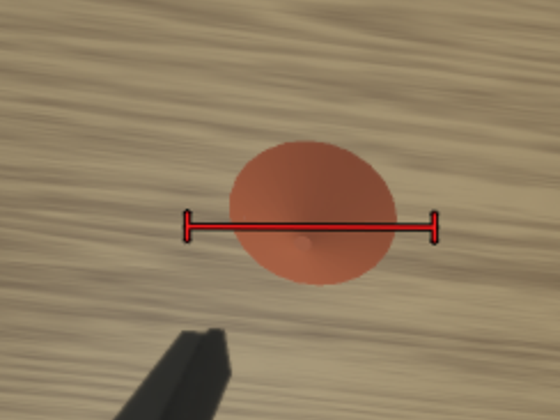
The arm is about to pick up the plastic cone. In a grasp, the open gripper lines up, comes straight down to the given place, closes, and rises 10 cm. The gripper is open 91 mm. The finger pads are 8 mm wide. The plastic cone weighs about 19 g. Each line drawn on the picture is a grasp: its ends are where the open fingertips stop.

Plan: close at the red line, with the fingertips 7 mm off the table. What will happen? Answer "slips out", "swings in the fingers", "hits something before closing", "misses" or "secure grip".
slips out
